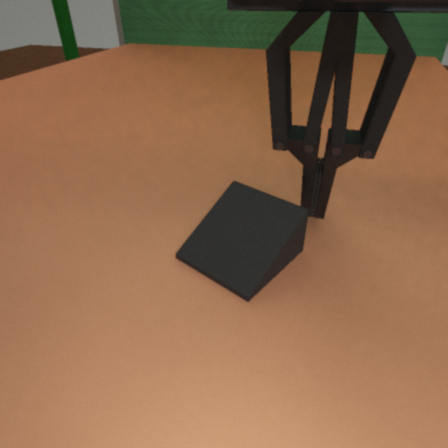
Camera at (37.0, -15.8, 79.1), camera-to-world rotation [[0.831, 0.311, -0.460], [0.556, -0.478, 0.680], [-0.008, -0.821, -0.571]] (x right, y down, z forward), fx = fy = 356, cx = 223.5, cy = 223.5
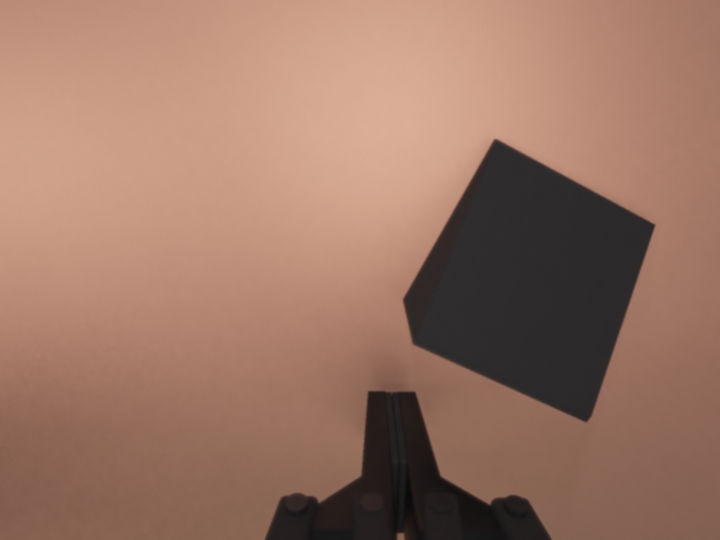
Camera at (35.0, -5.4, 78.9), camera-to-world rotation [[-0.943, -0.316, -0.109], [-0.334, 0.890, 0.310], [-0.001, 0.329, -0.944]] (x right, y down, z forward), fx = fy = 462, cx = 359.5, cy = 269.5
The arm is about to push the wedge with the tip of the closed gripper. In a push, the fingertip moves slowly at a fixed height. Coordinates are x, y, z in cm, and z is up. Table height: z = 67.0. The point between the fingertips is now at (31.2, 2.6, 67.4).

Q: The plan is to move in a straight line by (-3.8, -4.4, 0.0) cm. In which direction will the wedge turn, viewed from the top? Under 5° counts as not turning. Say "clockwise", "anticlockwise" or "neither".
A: anticlockwise
